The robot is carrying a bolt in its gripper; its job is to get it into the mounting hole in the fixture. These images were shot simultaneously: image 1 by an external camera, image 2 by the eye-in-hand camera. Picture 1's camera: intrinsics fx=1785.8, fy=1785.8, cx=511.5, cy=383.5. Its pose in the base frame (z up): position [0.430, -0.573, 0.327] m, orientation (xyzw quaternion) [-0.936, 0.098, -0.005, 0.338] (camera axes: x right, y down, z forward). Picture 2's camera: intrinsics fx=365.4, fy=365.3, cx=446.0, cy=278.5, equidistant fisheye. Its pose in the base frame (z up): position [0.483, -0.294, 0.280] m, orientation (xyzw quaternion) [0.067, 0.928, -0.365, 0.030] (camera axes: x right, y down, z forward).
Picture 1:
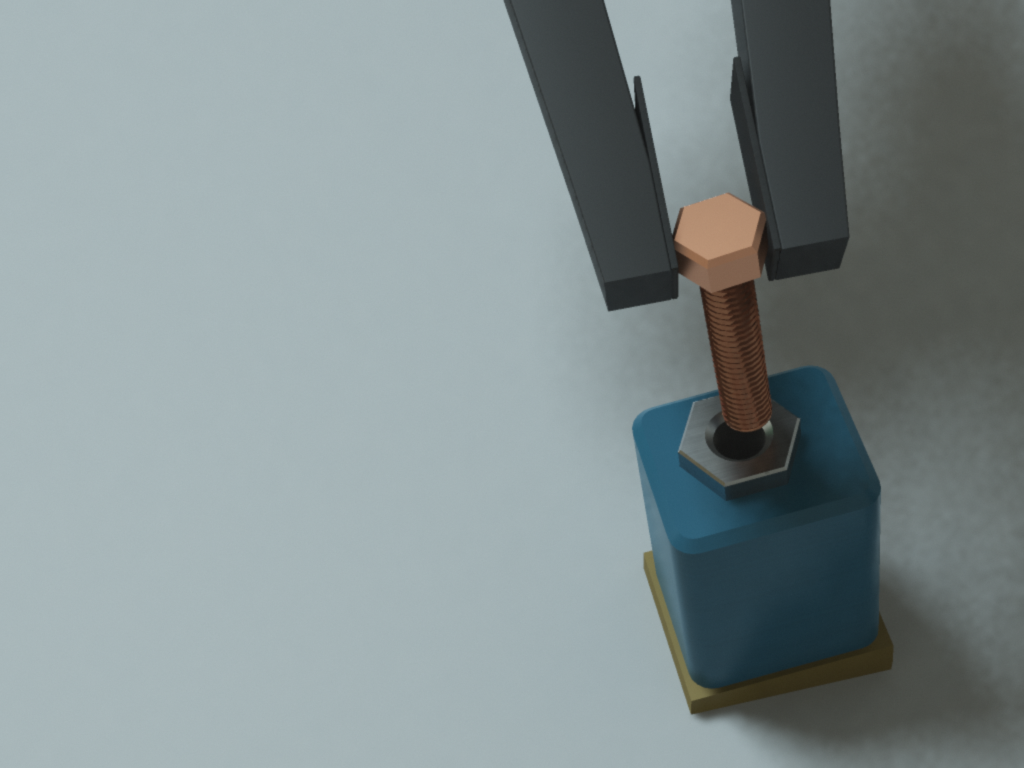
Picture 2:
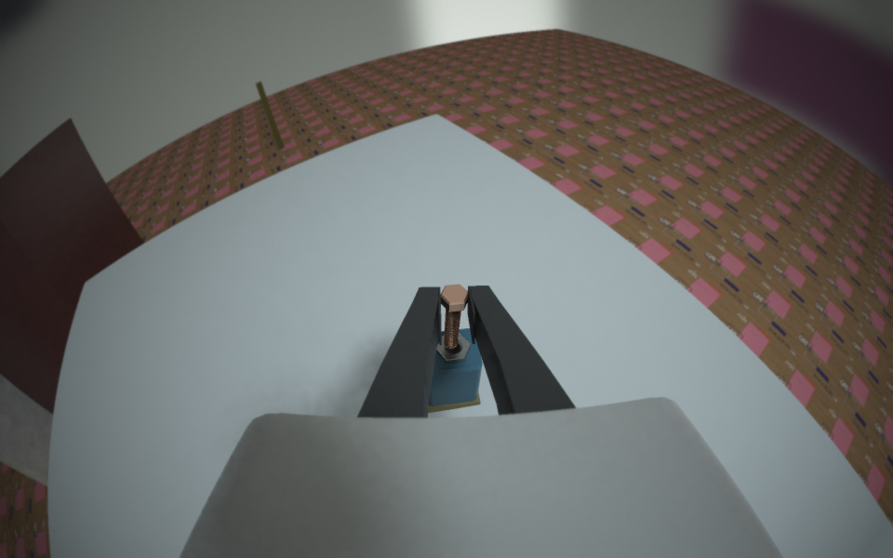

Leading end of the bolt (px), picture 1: (747, 412)
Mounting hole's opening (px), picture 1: (739, 433)
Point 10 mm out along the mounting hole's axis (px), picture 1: (735, 395)
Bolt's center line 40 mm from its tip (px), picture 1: (720, 242)
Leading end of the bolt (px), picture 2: (450, 343)
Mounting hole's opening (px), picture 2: (453, 346)
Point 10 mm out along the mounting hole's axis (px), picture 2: (453, 336)
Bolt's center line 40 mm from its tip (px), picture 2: (454, 297)
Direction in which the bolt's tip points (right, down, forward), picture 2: [-0.04, 0.68, 0.73]
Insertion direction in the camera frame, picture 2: [0.01, 0.69, 0.73]
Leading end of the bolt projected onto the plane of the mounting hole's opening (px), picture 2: (450, 347)
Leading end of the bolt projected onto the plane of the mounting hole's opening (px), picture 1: (748, 429)

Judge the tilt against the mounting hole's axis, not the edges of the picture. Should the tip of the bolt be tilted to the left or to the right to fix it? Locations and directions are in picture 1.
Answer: The tip should be tilted to the left.

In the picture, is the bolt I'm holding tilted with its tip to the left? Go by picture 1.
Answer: No

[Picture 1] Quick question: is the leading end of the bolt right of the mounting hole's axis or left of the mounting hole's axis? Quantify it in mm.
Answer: Right, 2 mm

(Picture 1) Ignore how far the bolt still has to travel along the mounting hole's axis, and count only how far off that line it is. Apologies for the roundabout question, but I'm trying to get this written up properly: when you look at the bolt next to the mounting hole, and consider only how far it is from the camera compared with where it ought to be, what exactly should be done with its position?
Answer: Move it closer to the camera

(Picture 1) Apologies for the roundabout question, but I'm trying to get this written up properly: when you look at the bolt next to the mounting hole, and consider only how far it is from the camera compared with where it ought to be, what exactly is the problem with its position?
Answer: It's too far from the camera
